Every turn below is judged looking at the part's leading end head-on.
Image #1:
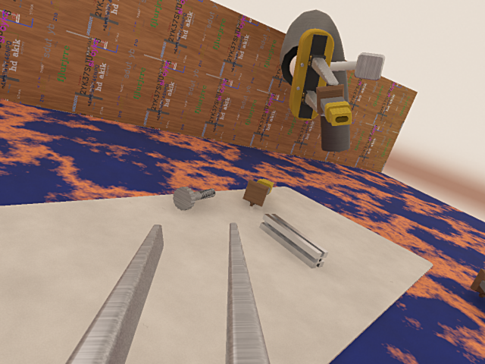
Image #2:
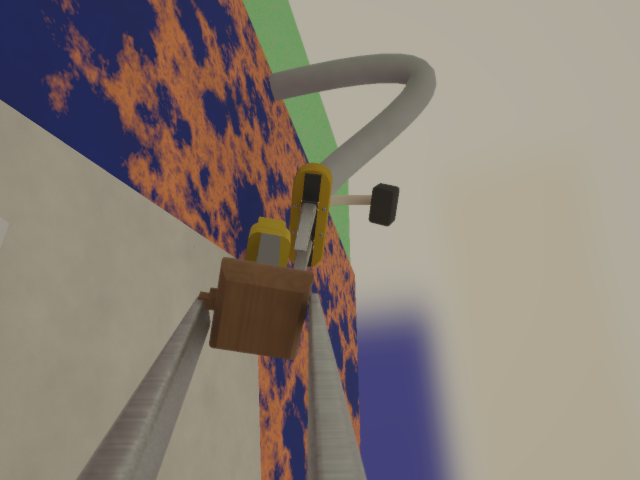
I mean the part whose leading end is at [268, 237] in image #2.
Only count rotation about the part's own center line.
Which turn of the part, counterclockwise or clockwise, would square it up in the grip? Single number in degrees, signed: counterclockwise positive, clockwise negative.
-13
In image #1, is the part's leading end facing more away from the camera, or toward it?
toward
